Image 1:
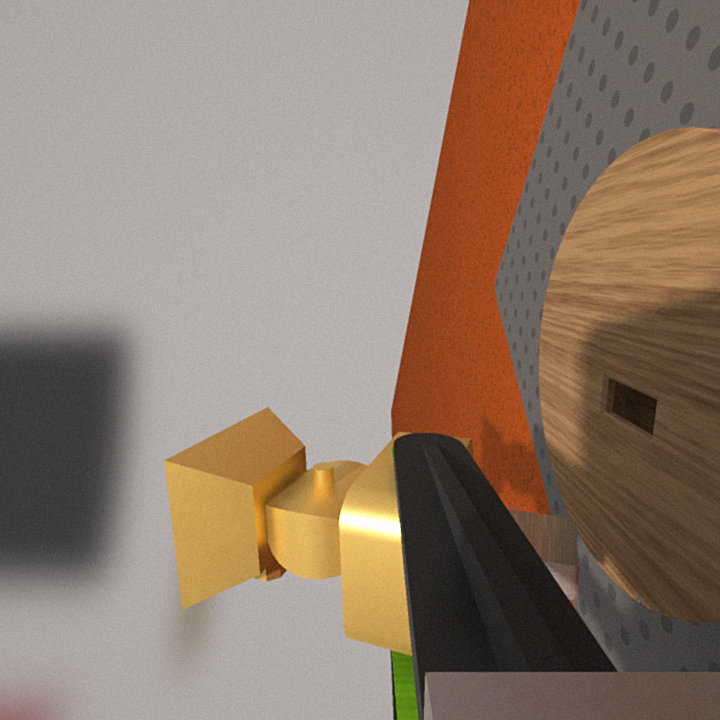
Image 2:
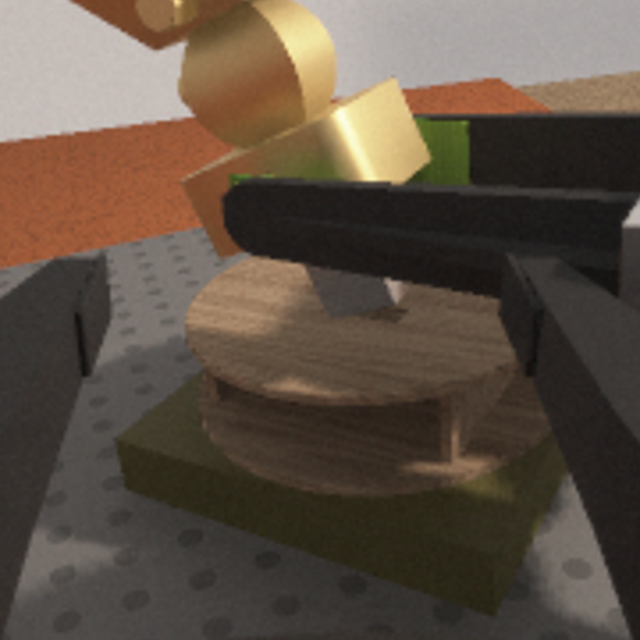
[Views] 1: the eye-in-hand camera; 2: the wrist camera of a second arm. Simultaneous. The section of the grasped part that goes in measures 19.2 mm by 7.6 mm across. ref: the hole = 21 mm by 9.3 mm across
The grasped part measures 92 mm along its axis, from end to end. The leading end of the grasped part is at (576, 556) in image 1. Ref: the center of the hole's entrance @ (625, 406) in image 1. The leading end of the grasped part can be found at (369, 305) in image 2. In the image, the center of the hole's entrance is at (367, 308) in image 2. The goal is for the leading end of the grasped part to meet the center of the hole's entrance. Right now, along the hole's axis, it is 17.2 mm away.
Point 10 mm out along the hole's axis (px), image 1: (584, 406)
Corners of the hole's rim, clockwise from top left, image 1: (605, 377), (654, 400), (649, 440), (601, 411)
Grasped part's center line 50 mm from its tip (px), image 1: (363, 519)
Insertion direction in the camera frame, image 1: [1.00, 0.00, 0.00]
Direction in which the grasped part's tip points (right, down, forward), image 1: [0.93, 0.04, -0.37]
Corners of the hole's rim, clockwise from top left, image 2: (326, 309), (342, 296), (408, 306), (393, 321)
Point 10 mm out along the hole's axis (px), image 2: (364, 275)
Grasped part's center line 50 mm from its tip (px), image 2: (276, 112)
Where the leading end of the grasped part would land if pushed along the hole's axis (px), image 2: (375, 368)
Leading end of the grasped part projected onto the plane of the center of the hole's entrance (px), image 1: (654, 556)
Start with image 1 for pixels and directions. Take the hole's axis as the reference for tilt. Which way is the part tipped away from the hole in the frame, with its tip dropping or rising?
dropping
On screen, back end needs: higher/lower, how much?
Lower, 7°
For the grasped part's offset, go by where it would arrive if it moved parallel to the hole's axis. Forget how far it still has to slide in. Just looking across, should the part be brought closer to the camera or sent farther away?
farther away
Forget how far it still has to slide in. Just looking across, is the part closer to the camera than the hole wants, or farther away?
closer
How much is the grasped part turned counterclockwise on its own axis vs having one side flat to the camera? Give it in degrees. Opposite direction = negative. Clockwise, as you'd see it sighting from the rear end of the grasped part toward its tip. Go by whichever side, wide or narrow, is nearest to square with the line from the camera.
-32
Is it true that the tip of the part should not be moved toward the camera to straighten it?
Yes
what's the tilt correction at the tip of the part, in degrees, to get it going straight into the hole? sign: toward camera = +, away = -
-20°
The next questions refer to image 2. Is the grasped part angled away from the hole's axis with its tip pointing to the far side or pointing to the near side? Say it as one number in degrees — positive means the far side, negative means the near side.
-9
